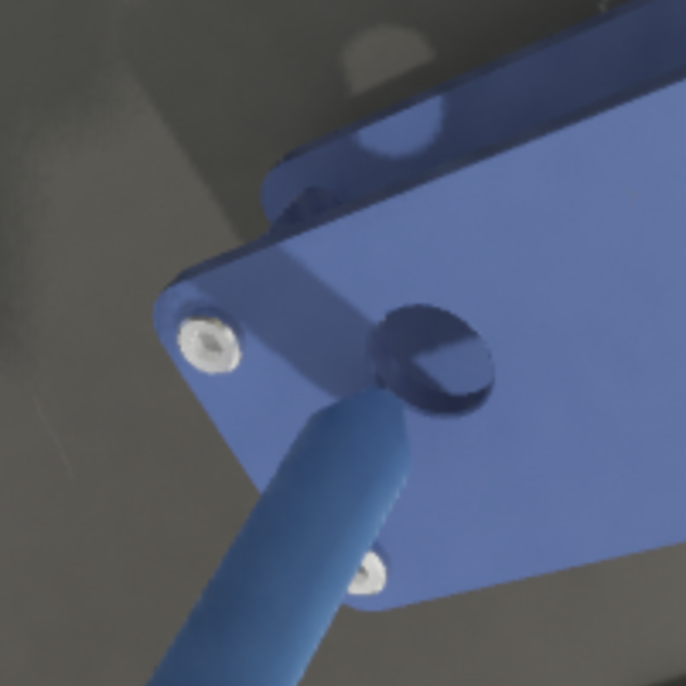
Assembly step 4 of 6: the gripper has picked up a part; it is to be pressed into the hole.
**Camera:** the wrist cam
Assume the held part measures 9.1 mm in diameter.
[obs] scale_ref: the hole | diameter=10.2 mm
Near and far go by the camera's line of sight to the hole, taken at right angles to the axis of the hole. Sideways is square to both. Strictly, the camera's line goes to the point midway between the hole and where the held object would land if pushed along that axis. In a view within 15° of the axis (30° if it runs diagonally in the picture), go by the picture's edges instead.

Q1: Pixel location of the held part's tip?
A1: [380, 408]
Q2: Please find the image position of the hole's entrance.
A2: [429, 361]
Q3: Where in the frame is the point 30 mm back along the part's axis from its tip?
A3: [230, 671]
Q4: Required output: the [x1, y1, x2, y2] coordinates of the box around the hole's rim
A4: [369, 306, 490, 415]
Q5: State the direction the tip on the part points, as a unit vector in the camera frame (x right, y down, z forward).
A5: [0.45, -0.61, 0.65]
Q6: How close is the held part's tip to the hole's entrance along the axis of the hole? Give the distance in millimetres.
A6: 2.1 mm
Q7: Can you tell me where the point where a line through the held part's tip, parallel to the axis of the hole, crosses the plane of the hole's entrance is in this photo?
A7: [390, 394]
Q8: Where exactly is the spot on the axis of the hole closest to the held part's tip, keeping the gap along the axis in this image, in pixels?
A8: [419, 375]
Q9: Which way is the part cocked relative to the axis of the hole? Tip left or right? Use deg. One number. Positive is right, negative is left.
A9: -3
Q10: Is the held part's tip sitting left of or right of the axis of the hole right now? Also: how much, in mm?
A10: Left, 1.1 mm
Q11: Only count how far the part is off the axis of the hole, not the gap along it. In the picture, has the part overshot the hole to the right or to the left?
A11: It has overshot to the left.
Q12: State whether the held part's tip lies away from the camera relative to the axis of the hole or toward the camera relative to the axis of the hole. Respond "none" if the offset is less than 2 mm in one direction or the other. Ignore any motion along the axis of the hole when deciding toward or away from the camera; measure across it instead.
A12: Away
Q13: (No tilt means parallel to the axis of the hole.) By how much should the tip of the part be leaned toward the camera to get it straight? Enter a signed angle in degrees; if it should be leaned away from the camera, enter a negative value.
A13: -4°
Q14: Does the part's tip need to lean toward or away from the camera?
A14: It needs to lean away from the camera.
